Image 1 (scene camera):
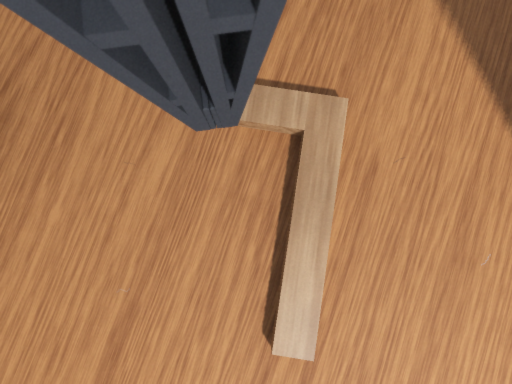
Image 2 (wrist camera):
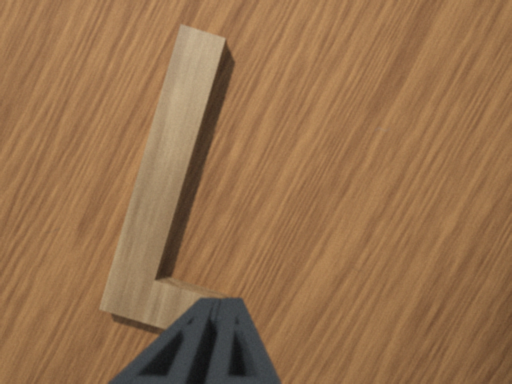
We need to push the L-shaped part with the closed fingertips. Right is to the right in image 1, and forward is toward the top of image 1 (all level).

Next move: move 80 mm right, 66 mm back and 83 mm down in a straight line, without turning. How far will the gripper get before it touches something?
All the way
